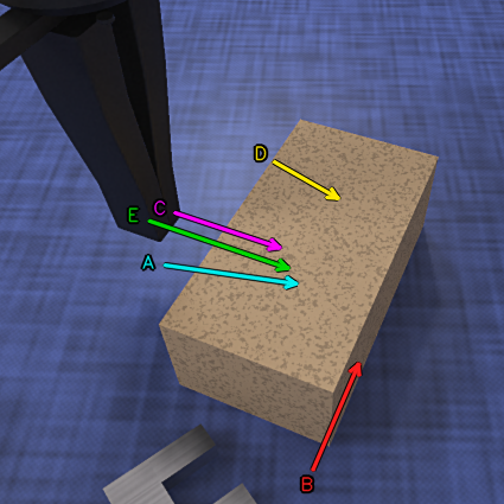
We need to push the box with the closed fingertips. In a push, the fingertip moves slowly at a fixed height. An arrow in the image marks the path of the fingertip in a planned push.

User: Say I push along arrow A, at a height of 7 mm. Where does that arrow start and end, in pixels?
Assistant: From (165, 265) to (295, 283)

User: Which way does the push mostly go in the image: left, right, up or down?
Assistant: right

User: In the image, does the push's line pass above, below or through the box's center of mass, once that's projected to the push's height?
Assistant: Through it

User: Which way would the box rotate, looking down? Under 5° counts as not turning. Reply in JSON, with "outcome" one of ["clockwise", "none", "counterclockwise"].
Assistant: {"outcome": "none"}
